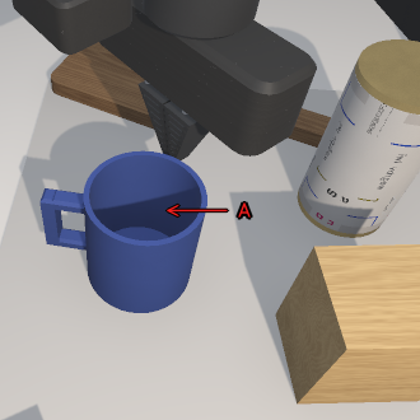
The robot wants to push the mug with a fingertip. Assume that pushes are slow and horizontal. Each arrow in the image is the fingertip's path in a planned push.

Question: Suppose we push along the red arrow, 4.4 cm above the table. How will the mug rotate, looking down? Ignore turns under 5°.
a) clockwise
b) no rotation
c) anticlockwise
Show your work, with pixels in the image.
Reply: The push goes from (226, 210) to (167, 210).
In the image, it goes mostly left.
The center of mass is at (131, 238). Projected to the push's height, it's at (132, 228).
The push's line passes above the center of mass.
Pushing left, above the center of mass, turns it counterclockwise.
Answer: c
